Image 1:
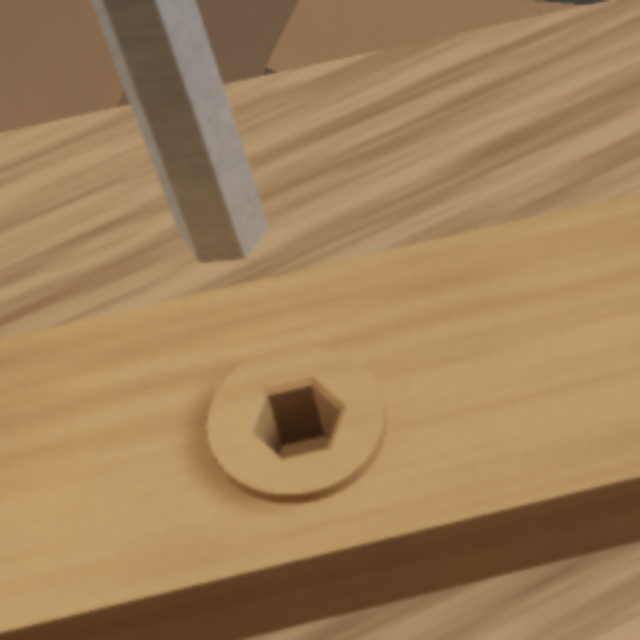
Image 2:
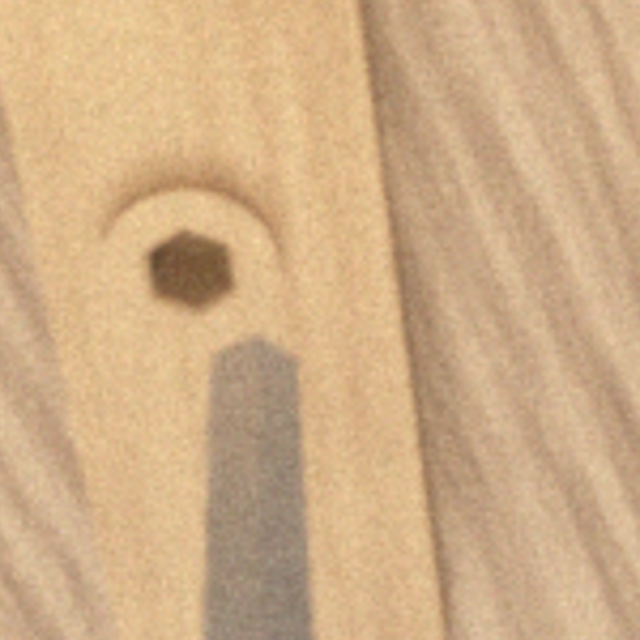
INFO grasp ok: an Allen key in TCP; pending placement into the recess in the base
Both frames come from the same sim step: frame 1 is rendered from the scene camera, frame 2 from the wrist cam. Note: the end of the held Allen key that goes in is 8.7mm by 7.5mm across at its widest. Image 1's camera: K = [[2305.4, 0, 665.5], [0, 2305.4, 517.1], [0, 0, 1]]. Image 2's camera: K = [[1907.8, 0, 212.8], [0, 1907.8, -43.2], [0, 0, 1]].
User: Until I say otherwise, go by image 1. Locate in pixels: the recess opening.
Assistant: [295, 418]

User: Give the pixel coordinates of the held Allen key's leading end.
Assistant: [225, 234]

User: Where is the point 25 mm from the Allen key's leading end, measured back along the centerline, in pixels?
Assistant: [159, 46]

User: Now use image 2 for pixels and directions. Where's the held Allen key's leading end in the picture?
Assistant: [253, 373]

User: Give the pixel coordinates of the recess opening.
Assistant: [189, 272]

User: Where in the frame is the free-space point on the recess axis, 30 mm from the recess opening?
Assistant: [159, 458]

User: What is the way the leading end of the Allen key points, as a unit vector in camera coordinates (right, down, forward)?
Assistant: [0.01, -0.32, 0.95]

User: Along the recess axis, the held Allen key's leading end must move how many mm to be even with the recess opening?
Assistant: 21.8 mm

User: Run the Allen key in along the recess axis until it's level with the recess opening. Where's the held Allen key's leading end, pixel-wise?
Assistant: [265, 246]

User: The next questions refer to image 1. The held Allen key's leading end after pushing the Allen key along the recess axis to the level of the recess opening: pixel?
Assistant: [263, 362]

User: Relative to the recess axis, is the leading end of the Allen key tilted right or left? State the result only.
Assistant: Right

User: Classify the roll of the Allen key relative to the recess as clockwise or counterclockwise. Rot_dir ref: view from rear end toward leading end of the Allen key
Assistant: Clockwise

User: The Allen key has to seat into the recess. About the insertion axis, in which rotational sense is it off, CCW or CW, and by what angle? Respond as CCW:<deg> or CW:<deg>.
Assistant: CW:12

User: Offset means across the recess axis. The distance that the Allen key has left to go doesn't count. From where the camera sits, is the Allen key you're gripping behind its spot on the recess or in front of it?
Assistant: Behind

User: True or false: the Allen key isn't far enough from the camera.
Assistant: False

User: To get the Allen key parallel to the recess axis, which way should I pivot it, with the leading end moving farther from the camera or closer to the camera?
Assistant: Farther

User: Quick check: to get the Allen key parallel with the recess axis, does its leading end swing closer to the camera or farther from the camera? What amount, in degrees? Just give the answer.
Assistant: Farther, 4°
